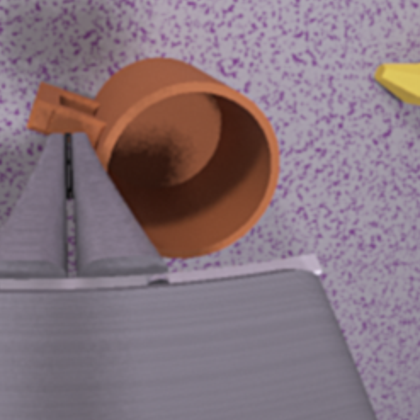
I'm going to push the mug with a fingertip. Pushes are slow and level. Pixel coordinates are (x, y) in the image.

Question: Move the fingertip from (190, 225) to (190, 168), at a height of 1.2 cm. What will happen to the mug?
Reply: It slides, and turns counterclockwise by about 10° (seen from above).
